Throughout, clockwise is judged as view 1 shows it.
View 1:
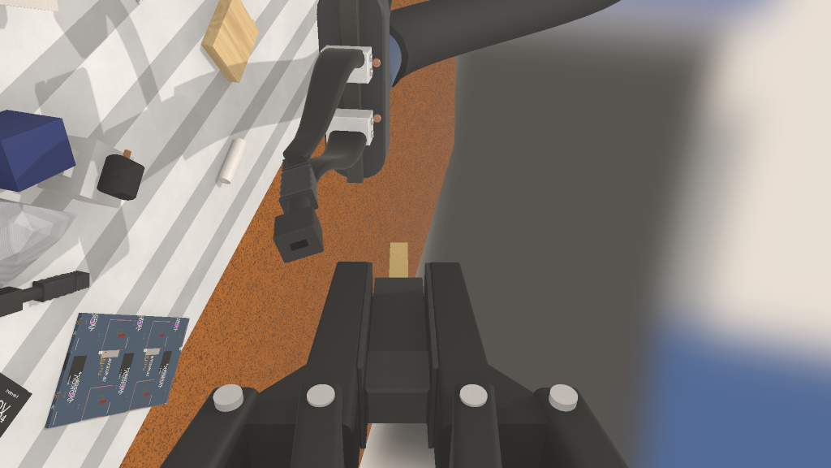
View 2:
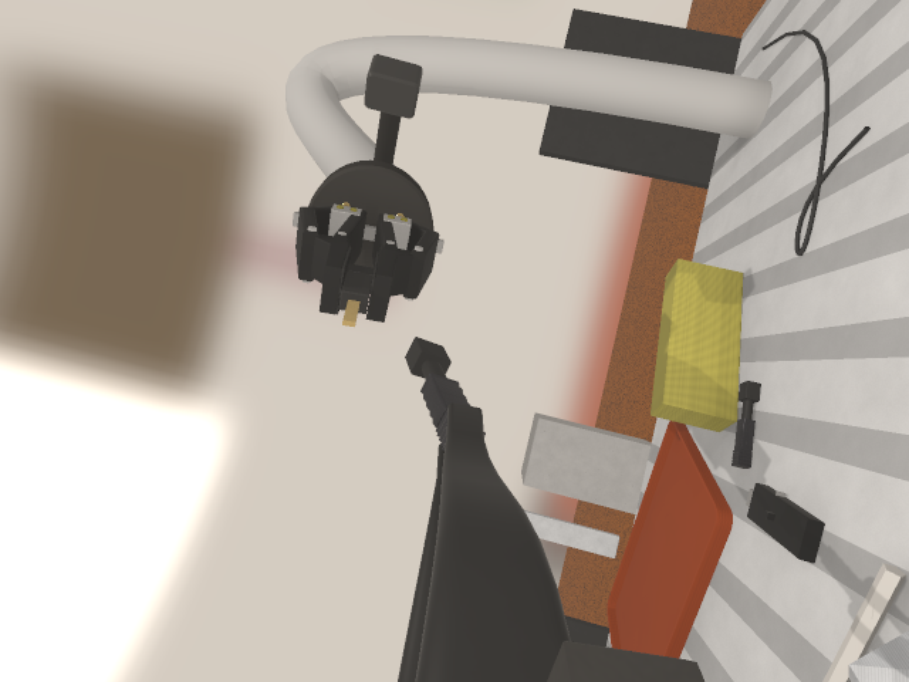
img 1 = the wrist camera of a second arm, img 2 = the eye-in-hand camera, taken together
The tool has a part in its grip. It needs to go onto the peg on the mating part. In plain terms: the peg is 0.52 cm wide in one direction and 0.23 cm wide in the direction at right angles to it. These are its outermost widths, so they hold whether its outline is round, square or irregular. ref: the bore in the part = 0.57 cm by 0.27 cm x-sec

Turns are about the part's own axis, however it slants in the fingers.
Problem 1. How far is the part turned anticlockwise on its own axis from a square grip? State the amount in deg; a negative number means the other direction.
15
